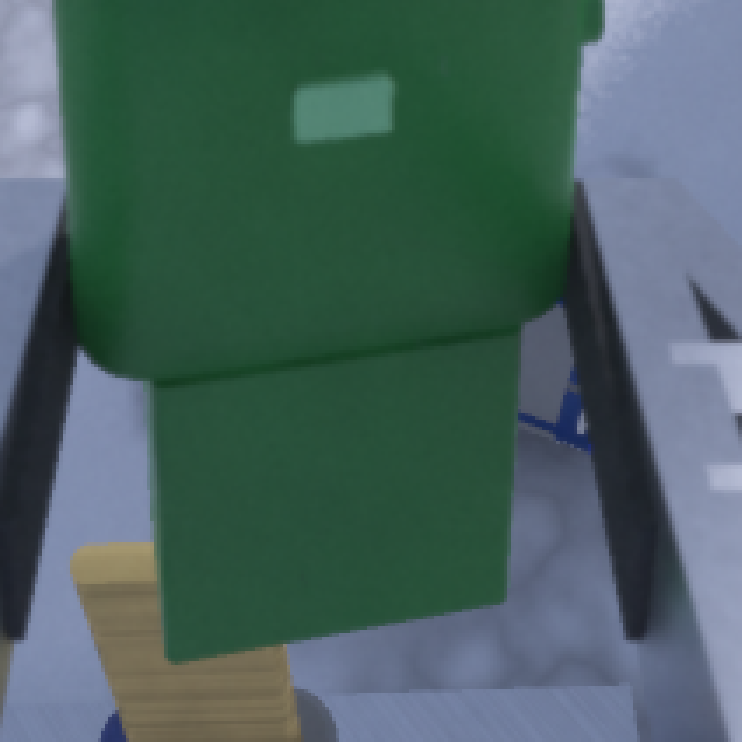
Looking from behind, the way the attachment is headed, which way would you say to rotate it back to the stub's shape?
Clockwise.
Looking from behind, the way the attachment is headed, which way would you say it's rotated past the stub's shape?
Counterclockwise.
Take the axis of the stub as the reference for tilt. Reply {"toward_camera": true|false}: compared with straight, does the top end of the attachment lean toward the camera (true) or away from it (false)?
{"toward_camera": false}
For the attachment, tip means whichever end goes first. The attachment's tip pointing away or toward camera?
toward
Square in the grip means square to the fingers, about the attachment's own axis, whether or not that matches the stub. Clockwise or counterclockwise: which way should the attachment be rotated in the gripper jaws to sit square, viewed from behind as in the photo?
Clockwise
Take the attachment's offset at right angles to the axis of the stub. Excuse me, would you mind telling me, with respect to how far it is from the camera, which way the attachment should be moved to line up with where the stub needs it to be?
Farther from the camera
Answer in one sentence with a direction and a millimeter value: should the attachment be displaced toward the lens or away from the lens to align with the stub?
It should be displaced 4.0 mm away from the lens.
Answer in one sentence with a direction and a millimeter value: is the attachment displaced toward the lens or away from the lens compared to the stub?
It is displaced 4.0 mm toward the lens.
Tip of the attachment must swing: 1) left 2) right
2
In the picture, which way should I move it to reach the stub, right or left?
left
